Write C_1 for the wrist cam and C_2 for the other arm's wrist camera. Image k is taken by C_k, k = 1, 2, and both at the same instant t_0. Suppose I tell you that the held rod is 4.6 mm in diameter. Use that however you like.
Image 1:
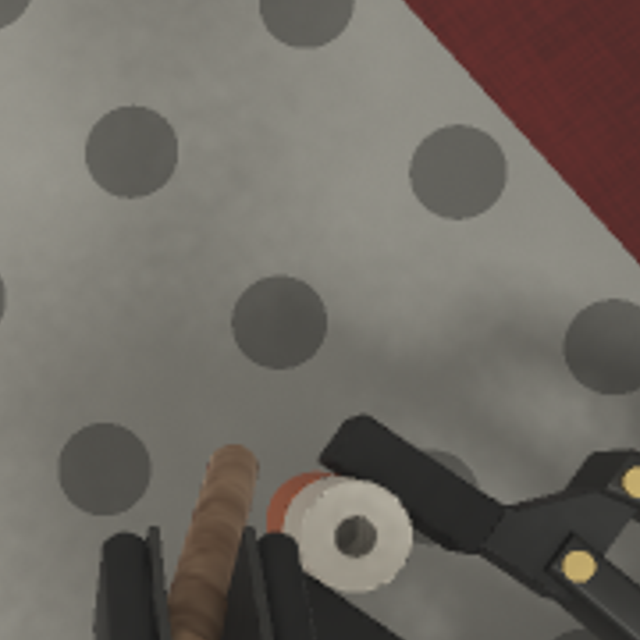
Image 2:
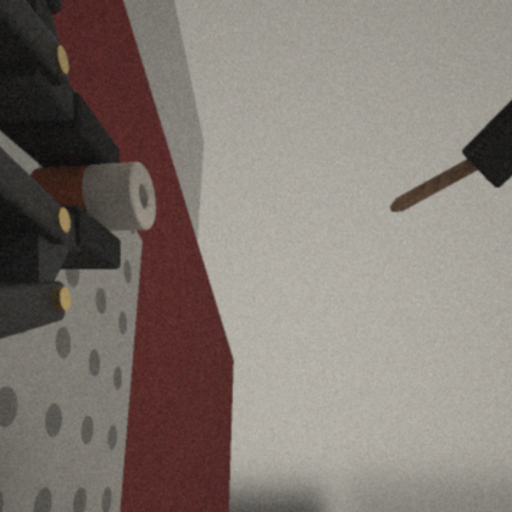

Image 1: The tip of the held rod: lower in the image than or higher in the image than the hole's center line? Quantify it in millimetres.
14.3 mm higher
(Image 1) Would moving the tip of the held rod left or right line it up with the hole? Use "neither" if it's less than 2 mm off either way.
right
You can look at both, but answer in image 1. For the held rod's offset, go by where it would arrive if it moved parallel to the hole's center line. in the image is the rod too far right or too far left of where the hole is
too far left
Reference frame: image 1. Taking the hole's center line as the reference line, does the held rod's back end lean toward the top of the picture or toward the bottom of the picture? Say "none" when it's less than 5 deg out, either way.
down
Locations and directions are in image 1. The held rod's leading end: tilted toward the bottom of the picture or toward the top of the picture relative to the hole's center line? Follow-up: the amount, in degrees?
22 deg up
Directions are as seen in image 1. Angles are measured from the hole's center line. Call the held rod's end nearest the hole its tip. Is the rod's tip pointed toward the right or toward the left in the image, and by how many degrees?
Toward the right, 15°
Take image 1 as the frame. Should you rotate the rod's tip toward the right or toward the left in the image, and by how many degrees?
Toward the left, 15°
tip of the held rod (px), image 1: (237,455)
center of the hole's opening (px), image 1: (356,537)
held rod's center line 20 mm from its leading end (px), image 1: (209,557)
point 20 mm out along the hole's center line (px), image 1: (396,552)
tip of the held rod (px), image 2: (391,209)
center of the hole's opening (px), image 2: (144,196)
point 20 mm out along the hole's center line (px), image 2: (221,192)
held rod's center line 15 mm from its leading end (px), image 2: (436,184)
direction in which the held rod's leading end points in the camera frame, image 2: [-0.88, 0.46, 0.10]
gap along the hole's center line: 66.0 mm
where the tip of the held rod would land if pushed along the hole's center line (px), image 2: (183,218)
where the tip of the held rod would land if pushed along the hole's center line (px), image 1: (160,437)
